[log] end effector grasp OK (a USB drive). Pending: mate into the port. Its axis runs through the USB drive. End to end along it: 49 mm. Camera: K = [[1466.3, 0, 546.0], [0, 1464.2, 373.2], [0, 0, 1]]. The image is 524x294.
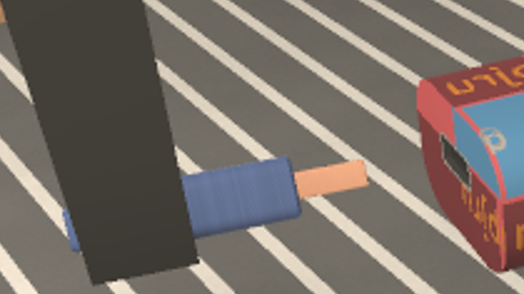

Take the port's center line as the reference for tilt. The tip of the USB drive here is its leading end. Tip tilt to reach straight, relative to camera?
6° away from the camera.
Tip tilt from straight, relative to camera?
6° toward the camera.
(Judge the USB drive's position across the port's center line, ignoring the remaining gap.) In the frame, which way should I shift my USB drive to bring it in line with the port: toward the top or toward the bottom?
bottom
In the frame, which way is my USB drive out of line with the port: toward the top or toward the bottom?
top
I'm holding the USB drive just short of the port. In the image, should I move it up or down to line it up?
down
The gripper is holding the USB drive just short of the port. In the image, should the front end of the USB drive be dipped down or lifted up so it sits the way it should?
up
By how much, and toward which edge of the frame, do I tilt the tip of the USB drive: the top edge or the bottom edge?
3° toward the top edge
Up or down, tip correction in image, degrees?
Up 3°
